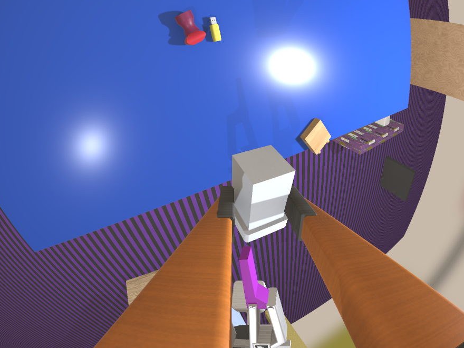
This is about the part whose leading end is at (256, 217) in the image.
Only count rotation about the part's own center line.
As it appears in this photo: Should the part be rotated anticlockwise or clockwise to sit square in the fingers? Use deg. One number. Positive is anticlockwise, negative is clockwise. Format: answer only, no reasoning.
-23.7
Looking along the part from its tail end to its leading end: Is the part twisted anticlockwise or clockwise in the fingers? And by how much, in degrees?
Anticlockwise, 23.7 degrees
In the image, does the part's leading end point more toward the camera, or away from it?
Away
